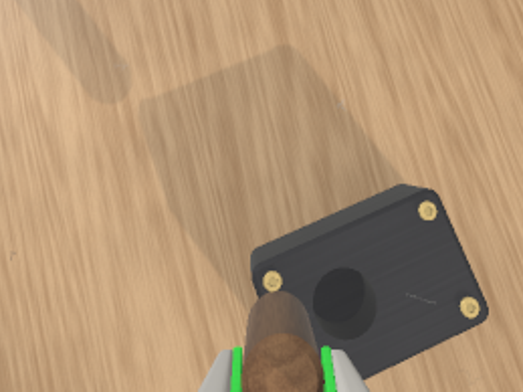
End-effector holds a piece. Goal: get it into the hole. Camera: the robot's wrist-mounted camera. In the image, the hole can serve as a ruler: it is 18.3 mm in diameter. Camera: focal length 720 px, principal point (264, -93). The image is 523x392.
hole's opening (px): (344, 303)
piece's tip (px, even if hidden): (278, 324)
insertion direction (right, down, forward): [-0.03, 0.32, 0.95]
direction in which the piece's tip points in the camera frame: [0.00, 0.33, 0.94]
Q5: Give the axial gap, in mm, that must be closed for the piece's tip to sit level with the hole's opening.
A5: Unclear from nearly end-on: probably 8 to 33 mm. A look from the side would settle it.
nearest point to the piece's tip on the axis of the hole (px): (351, 313)
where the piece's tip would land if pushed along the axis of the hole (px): (276, 314)
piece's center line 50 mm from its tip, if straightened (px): (289, 381)
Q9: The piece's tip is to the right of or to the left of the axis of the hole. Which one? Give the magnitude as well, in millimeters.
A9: left, 19.5 mm
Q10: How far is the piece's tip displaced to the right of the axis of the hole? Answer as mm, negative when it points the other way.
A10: -19.5
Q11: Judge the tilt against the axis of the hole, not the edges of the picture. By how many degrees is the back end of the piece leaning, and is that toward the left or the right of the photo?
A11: 2°, toward the left.
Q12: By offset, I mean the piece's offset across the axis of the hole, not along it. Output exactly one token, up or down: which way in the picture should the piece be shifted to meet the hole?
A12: up
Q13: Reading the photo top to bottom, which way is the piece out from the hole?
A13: Toward the bottom
